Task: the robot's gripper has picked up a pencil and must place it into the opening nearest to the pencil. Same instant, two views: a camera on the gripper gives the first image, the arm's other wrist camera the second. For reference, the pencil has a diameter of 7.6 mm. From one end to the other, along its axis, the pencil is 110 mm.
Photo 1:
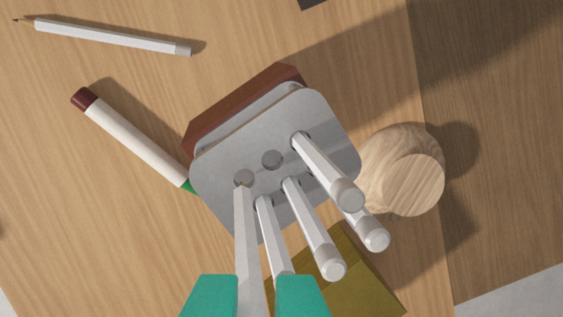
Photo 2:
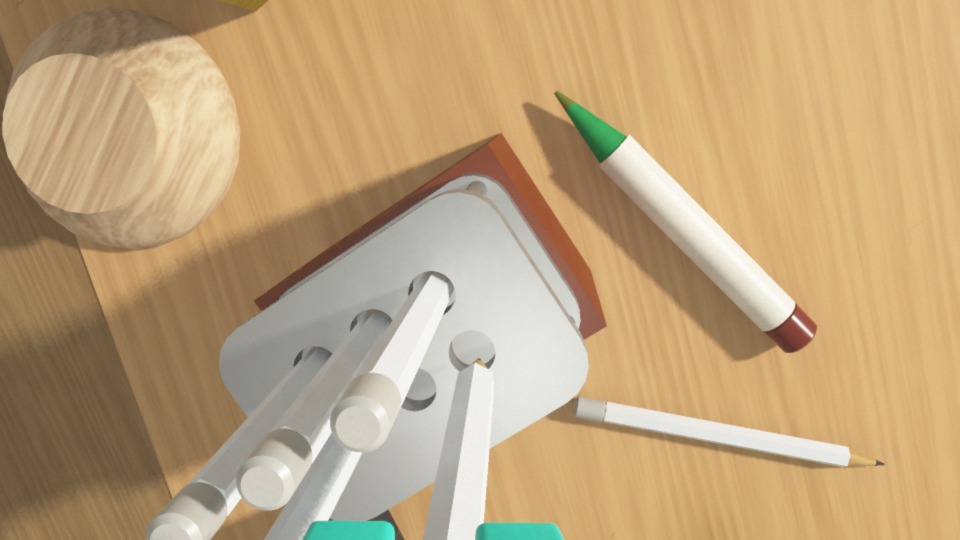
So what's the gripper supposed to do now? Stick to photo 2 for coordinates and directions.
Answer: Move the pencil 2 mm left. Then push it straight in.
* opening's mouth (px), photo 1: (244, 179)
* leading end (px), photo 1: (241, 182)
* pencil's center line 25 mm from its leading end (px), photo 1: (242, 204)
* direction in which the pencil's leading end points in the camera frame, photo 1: [-0.13, -0.27, 0.95]
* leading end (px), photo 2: (479, 359)
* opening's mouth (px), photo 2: (471, 352)
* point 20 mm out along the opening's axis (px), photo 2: (463, 384)
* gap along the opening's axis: 5 mm
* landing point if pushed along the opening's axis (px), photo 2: (480, 353)
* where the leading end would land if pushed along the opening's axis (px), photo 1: (240, 179)
